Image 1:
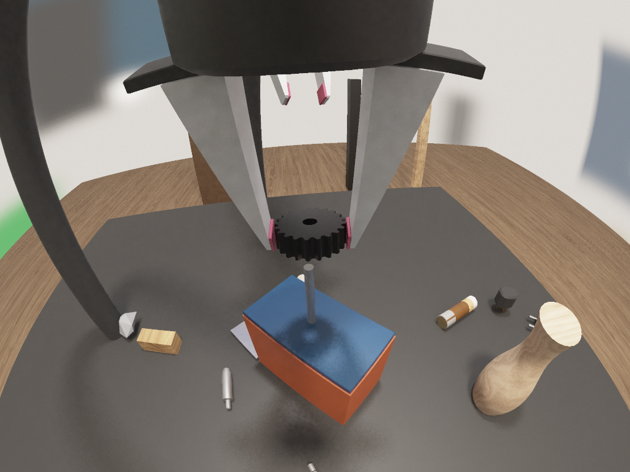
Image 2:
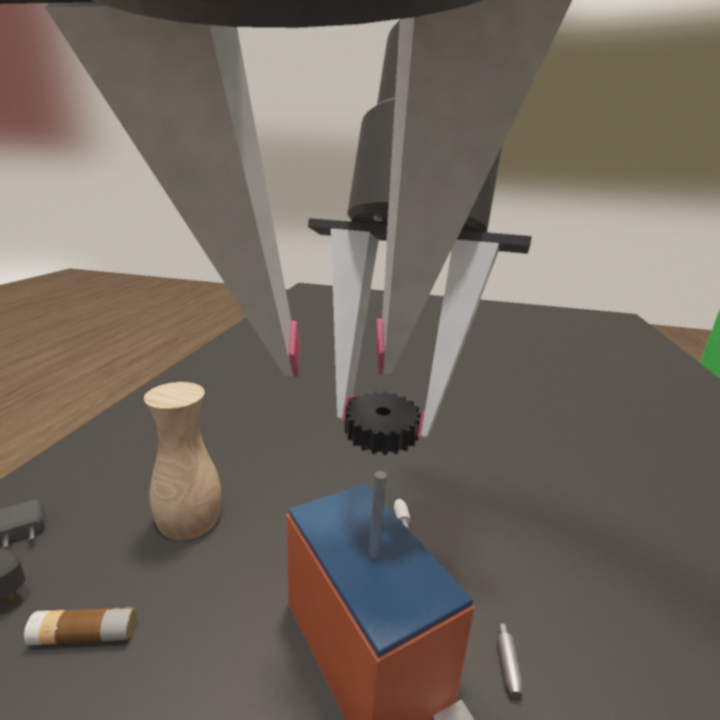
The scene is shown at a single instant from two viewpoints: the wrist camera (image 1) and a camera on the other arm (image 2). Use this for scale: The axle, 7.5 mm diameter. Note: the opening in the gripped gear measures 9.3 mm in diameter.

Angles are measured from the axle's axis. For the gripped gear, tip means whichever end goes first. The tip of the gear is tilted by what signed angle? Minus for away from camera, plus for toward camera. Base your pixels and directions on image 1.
+5°
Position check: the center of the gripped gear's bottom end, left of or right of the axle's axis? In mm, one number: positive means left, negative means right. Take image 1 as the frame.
-2.6
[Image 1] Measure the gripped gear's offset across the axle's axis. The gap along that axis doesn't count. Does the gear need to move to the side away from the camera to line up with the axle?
Yes
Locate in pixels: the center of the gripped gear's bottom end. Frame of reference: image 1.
(311, 241)
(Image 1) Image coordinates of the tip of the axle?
(308, 267)
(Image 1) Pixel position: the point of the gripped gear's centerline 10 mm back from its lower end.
(310, 227)
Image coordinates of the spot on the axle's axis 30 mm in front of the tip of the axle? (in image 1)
(306, 232)
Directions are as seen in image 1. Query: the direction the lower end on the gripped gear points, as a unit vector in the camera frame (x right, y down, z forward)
[0.04, 0.87, 0.50]
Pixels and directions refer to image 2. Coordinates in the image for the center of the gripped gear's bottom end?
(381, 431)
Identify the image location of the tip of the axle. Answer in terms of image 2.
(380, 474)
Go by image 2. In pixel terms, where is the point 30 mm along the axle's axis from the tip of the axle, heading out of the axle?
(384, 432)
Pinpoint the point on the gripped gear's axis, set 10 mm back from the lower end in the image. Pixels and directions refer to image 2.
(382, 417)
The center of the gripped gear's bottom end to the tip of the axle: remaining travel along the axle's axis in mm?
26.8 mm
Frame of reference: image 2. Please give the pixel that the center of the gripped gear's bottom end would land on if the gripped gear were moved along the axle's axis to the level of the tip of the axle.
(378, 468)
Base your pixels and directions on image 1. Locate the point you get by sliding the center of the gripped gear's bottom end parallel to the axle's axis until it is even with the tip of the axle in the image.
(312, 272)
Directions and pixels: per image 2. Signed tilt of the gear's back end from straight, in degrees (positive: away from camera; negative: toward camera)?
-5°
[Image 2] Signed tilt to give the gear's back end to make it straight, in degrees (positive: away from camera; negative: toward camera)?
+5°
